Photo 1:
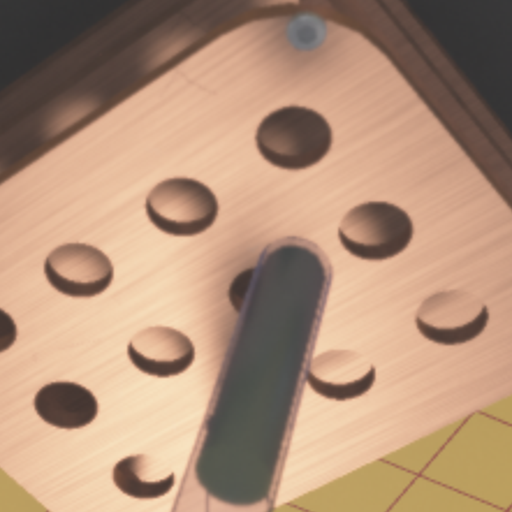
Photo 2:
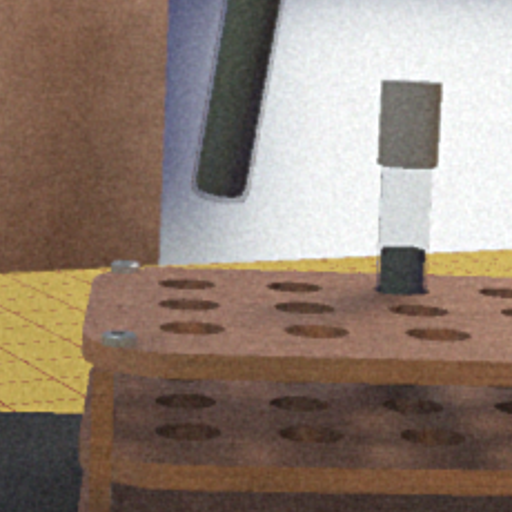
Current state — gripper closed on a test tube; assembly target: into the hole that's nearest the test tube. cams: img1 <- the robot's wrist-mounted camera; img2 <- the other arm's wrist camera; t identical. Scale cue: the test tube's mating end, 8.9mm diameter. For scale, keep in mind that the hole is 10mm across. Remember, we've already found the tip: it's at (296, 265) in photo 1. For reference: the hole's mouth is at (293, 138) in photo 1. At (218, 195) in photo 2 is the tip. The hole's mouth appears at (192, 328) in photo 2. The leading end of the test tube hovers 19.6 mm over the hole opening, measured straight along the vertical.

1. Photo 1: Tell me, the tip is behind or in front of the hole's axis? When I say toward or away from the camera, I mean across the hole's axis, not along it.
behind
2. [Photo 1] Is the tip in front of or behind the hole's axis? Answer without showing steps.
behind
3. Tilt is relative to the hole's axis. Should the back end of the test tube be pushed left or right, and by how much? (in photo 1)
Right, 11°
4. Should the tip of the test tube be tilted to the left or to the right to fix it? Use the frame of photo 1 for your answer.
The tip should be tilted to the left.
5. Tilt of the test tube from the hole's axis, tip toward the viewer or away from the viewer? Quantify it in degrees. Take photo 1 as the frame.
away, 4°
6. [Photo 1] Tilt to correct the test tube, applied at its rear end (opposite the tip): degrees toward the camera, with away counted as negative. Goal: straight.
-4°
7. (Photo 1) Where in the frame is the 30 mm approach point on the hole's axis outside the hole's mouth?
(303, 285)
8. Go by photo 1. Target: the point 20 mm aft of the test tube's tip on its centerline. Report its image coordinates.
(264, 370)
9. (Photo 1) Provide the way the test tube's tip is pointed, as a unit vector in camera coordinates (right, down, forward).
[0.30, -0.45, 0.84]
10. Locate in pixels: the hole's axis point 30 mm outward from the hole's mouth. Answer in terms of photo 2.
(199, 127)
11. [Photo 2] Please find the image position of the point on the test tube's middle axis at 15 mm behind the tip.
(236, 99)
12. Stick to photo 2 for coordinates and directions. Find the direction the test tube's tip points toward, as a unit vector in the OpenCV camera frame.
[-0.18, 0.94, 0.27]
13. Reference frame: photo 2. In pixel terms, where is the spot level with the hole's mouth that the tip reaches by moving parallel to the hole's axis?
(213, 323)
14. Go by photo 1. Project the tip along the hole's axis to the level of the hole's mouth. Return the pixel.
(291, 172)
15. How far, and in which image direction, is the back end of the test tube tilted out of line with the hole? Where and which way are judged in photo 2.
8° to the right
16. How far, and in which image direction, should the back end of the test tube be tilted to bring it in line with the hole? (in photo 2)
8° to the left
